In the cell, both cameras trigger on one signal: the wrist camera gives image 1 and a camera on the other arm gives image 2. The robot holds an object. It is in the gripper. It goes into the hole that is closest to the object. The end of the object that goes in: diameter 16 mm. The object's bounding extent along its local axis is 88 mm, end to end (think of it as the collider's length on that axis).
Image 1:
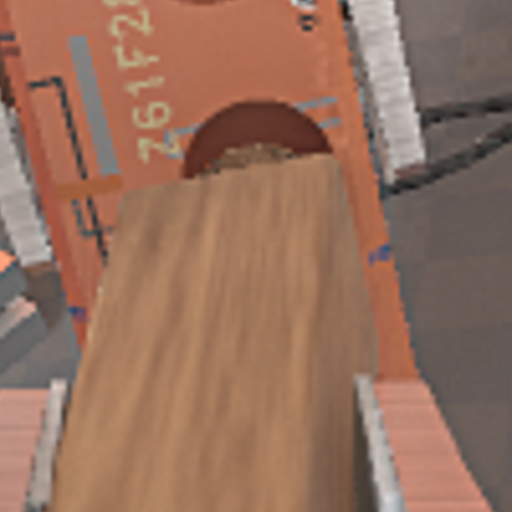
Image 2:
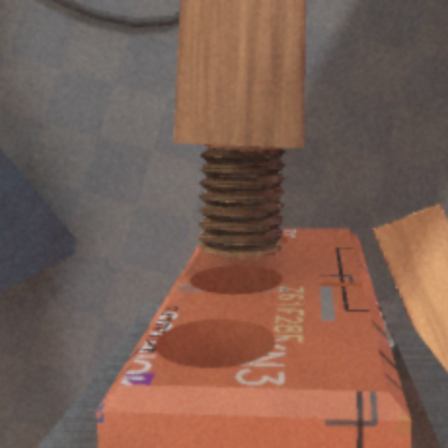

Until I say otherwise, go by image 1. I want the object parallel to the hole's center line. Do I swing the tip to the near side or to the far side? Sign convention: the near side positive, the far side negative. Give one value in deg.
0

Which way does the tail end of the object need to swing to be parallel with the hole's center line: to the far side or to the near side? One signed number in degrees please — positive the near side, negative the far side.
0

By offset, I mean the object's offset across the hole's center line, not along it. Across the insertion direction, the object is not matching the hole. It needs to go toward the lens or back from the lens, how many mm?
Toward the lens, 3 mm.

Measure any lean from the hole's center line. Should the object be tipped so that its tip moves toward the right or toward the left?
Its tip should move toward the left.

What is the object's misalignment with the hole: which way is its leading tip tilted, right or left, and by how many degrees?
Right, 2 degrees
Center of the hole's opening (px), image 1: (259, 174)
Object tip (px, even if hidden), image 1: (259, 210)
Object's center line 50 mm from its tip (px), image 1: (230, 402)
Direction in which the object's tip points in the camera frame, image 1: [0.11, -0.28, 0.95]
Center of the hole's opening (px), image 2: (236, 278)
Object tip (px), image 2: (240, 248)
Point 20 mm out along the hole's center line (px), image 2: (234, 171)
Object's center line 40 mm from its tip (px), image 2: (246, 27)
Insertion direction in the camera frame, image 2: [0.01, 0.98, 0.19]
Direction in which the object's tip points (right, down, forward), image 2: [-0.03, 0.98, 0.19]
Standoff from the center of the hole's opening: 5 mm
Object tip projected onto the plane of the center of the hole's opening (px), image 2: (240, 274)
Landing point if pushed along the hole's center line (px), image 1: (260, 196)

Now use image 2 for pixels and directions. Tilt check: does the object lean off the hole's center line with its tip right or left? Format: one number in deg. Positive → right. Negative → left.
-2

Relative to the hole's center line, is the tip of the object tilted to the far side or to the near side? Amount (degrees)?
0°
